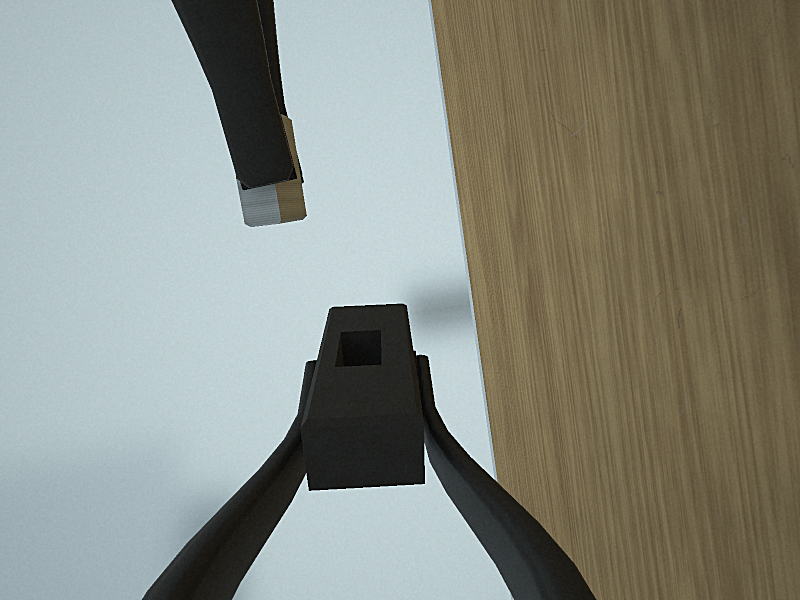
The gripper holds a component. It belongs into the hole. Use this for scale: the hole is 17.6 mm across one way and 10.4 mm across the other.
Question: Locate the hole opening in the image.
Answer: (359, 347)
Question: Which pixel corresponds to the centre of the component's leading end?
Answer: (278, 223)
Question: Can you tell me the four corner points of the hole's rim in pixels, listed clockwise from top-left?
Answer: (340, 331), (381, 329), (381, 364), (334, 367)
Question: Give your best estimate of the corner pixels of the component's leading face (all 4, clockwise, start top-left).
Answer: (250, 227), (277, 222), (302, 219), (279, 223)
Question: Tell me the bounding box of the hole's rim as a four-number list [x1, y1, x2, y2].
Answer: [334, 329, 381, 367]
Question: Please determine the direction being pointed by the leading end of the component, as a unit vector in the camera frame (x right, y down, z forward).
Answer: [0.12, 0.97, 0.20]
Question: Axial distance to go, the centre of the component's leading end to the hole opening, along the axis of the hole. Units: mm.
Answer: 31 mm
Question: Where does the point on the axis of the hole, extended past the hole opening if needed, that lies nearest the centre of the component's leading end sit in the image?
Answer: (350, 221)
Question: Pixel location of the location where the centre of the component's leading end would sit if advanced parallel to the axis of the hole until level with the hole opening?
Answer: (294, 347)
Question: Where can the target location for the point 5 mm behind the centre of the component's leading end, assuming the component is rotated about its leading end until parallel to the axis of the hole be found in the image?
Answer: (275, 200)
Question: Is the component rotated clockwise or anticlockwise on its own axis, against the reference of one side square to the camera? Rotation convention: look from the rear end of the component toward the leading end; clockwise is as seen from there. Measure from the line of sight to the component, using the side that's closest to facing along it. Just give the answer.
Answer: Clockwise
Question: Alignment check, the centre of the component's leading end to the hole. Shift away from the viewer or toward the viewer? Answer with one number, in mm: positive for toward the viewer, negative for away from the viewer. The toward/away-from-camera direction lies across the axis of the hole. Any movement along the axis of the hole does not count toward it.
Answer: 4
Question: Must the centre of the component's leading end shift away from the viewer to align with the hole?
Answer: No
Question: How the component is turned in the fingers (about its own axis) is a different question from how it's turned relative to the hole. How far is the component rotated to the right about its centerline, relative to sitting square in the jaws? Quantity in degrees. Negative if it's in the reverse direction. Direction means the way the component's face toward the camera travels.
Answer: -15.7
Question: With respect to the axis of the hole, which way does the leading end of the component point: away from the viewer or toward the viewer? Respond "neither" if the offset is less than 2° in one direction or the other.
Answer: Toward
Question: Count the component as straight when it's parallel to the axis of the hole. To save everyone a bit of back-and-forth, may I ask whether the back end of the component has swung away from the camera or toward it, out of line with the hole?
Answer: Away
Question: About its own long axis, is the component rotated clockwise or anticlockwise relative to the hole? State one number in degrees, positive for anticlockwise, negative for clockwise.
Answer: -10.4
